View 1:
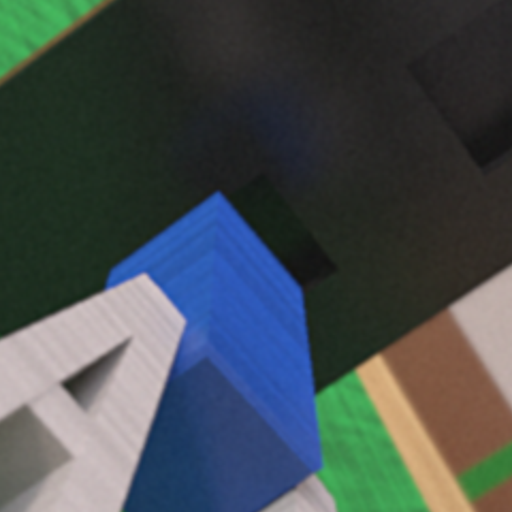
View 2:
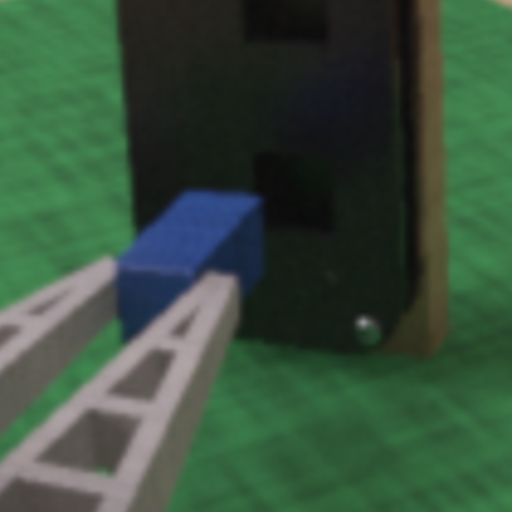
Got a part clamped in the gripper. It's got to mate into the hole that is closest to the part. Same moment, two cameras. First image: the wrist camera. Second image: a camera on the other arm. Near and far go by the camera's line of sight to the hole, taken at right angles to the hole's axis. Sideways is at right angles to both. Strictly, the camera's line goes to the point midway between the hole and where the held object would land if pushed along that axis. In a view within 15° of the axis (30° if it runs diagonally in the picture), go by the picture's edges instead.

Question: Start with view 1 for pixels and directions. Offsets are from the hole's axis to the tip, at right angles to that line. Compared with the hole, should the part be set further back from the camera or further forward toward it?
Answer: Further back
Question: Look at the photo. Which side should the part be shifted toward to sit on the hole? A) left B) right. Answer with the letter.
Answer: B
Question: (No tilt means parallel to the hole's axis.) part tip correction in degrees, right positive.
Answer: 4.9
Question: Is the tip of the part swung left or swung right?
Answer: It's swung left.
